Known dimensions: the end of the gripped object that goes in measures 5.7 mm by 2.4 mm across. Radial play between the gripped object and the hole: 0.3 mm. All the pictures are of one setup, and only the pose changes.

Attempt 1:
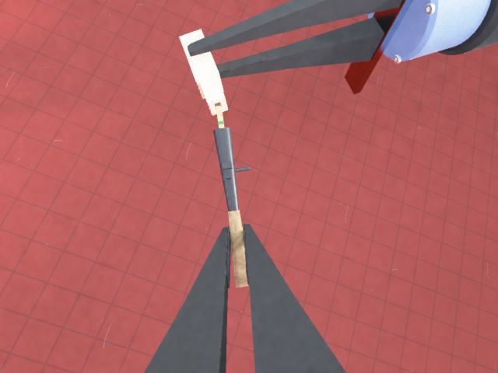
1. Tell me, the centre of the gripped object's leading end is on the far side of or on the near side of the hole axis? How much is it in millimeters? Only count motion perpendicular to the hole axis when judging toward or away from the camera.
4.0 mm to the near side

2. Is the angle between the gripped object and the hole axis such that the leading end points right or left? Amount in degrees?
12.5° right

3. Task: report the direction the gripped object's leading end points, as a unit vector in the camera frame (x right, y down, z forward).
[-0.15, -0.98, 0.13]

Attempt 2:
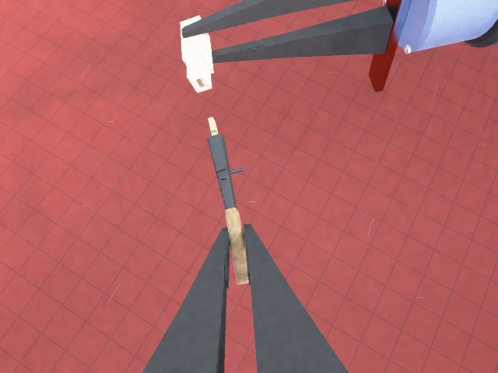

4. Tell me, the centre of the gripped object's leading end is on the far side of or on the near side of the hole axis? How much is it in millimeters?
3.7 mm to the far side

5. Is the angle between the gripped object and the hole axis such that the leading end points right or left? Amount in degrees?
5.8° left

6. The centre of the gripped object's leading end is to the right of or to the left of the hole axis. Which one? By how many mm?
4.4 mm right

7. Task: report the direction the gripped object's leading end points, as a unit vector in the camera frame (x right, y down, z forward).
[-0.22, -0.92, 0.33]

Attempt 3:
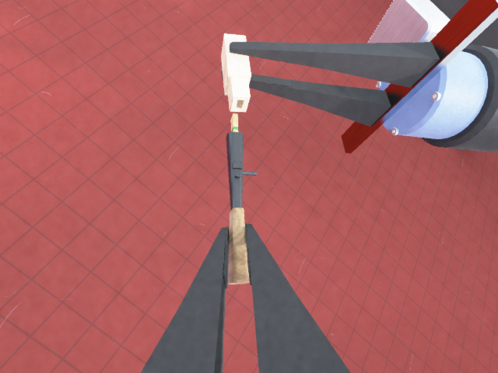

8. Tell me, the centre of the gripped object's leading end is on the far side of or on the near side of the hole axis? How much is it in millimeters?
4.0 mm to the far side

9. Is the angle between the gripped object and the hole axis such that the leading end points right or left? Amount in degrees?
4.1° right

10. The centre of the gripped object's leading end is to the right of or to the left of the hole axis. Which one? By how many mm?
3.3 mm left

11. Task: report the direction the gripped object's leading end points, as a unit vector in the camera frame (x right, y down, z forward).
[-0.04, -0.95, 0.32]
